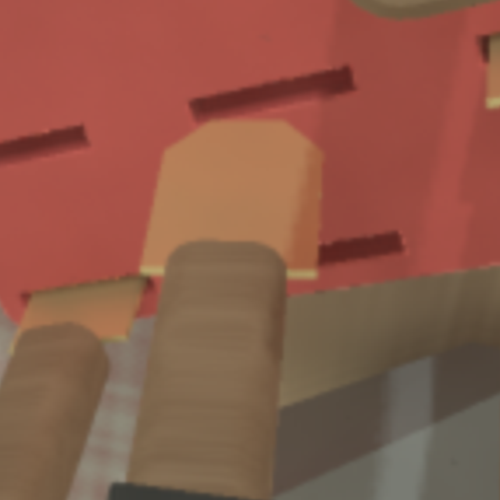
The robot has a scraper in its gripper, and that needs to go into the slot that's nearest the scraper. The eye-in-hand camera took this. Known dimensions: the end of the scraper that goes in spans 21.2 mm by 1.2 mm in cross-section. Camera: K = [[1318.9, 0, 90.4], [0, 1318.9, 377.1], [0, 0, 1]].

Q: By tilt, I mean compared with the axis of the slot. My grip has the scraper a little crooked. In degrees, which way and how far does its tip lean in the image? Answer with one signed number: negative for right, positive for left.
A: 4.5°
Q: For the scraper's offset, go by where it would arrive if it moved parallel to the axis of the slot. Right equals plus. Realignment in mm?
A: 2 mm
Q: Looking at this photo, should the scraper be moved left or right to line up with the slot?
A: It should be moved right.
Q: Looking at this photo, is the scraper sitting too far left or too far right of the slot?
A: It's sitting too far left.
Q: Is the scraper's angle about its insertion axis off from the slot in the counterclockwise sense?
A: No.
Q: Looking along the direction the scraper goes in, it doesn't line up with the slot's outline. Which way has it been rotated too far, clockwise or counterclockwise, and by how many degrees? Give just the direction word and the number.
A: clockwise 16.5
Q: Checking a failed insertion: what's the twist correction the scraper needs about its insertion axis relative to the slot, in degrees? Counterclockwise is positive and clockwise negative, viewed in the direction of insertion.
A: 16.5°
